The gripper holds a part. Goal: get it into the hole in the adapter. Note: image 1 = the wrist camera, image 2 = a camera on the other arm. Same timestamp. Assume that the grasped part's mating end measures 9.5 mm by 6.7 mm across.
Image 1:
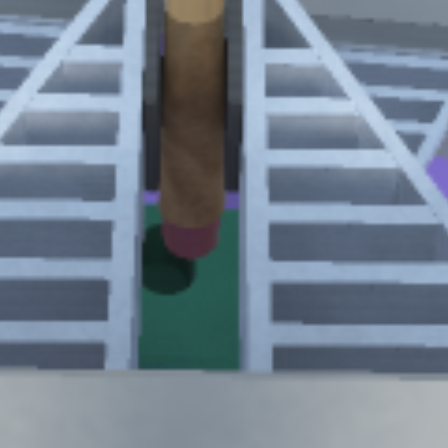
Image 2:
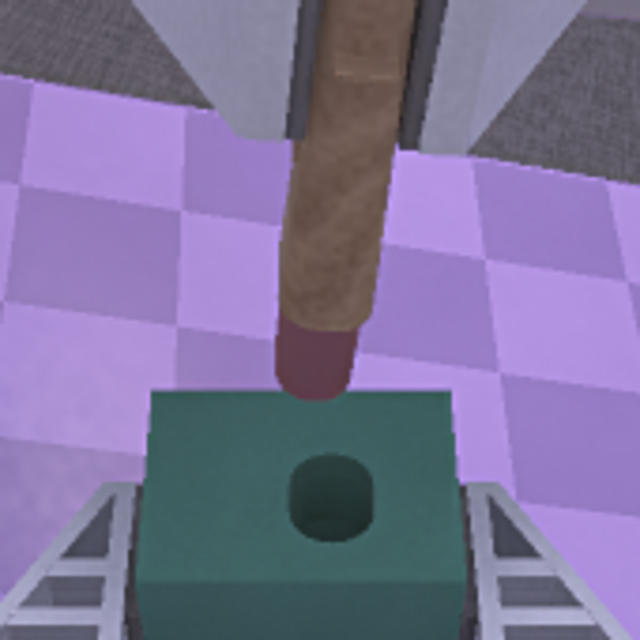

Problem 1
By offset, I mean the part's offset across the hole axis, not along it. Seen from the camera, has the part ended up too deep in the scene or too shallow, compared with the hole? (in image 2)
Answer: Too deep

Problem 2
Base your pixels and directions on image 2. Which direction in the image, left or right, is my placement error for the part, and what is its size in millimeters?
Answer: Left, 1.9 mm

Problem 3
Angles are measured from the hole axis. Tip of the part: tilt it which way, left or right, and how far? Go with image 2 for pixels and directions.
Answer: 6° to the right
